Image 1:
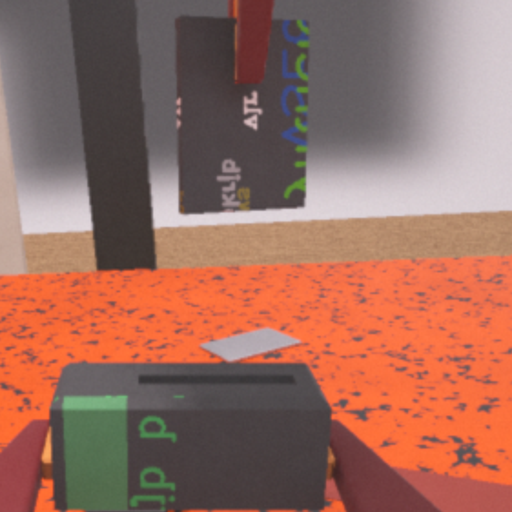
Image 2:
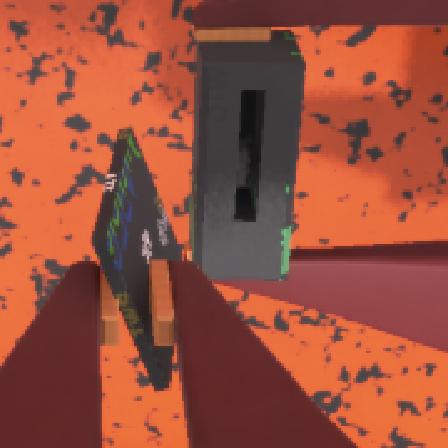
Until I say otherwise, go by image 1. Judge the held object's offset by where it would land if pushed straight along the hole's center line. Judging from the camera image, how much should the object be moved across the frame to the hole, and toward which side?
4 mm toward the left
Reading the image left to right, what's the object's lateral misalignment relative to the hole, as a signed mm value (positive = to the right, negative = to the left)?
+4 mm
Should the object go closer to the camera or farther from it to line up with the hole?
Closer
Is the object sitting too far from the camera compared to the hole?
Yes
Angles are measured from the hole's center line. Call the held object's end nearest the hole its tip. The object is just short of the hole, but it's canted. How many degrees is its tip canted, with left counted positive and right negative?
-2°
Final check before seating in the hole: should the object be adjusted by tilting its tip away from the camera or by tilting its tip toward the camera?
It should be adjusted by tilting its tip 5° away from the camera.
